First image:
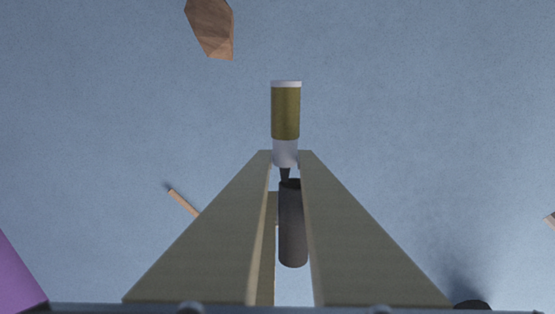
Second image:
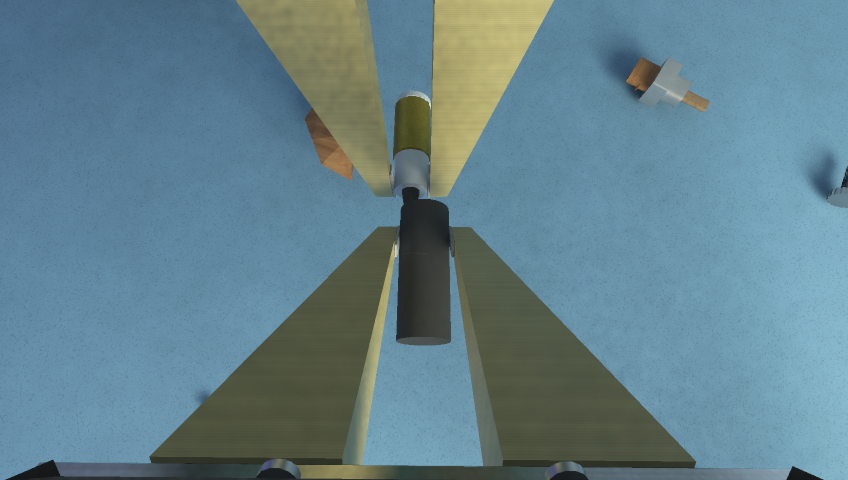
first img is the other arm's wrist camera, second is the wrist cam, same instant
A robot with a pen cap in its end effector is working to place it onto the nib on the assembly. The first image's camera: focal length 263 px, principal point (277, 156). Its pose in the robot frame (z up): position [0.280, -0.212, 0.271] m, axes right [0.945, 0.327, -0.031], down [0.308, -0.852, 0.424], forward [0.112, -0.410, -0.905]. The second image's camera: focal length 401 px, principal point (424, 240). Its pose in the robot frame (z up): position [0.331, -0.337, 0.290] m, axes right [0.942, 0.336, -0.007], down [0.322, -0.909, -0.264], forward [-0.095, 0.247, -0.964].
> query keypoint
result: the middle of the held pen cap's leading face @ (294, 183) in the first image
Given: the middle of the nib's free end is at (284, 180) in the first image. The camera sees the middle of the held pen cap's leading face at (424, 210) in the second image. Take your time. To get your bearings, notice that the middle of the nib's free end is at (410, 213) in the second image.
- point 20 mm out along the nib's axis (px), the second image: (409, 259)
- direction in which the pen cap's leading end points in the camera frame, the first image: [0.00, -0.96, -0.30]
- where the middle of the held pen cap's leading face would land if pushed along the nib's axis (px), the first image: (294, 183)

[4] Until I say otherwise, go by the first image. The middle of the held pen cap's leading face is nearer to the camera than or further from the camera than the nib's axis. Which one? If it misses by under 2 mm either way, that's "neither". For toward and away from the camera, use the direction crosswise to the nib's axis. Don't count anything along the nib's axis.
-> nearer

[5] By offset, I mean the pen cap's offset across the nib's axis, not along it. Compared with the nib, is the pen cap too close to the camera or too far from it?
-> Too close
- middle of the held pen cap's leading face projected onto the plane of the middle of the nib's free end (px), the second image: (424, 209)
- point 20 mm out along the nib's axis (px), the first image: (284, 210)
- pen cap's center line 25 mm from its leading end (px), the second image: (424, 268)
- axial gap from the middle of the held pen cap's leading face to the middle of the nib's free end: 0 mm
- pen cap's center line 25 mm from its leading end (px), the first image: (293, 220)
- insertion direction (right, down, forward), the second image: [0.01, -0.92, 0.39]
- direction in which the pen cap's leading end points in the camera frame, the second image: [0.01, -0.92, 0.39]

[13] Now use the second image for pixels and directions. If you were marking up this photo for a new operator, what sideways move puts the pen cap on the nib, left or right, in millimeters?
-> Left, 6 mm
